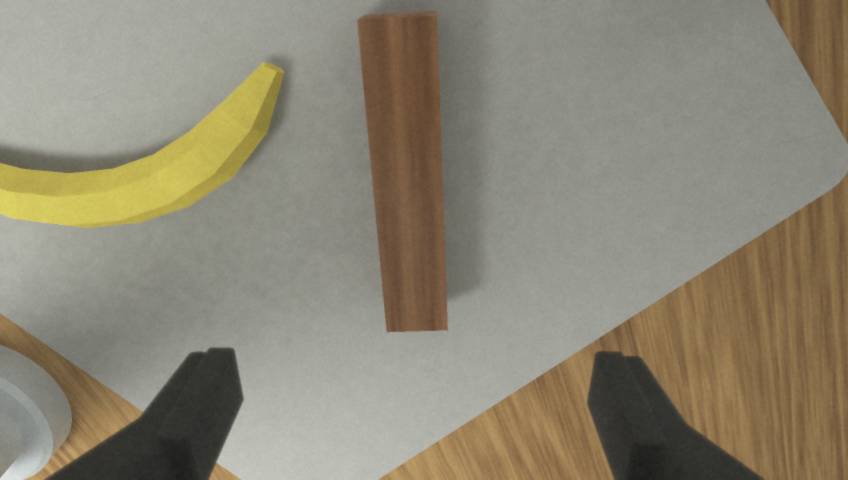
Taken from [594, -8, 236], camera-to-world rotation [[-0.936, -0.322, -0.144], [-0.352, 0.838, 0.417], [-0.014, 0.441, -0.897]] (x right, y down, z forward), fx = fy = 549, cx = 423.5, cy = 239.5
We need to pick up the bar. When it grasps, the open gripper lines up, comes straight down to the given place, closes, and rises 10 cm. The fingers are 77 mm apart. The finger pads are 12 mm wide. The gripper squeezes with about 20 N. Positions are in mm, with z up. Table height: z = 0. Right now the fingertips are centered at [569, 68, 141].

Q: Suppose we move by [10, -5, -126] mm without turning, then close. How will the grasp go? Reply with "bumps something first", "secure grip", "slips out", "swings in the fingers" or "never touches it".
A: secure grip

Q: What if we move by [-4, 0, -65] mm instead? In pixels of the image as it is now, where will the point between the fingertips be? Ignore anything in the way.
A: [430, 247]

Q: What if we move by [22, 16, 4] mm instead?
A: [296, 414]

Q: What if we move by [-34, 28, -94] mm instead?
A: [476, 296]

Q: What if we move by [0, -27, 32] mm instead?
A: [472, 386]
